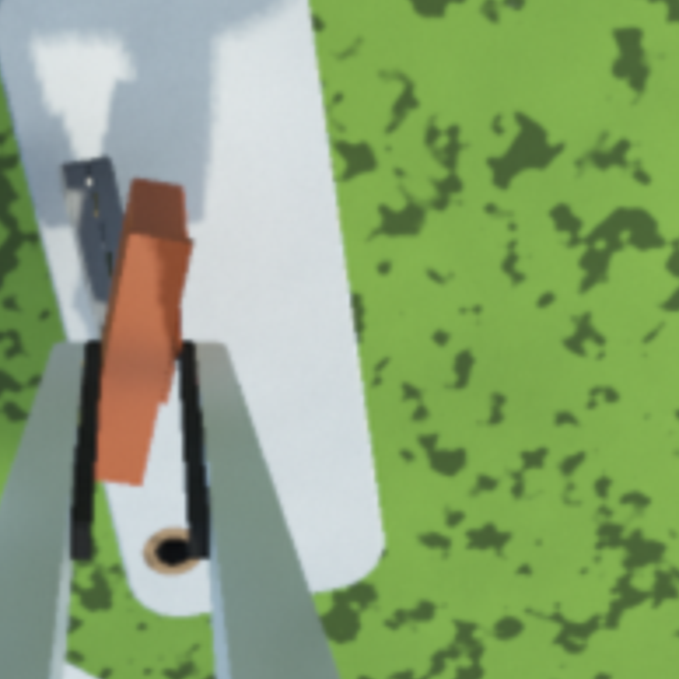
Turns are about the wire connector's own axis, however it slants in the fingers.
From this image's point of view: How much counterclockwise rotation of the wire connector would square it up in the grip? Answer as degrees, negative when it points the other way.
10
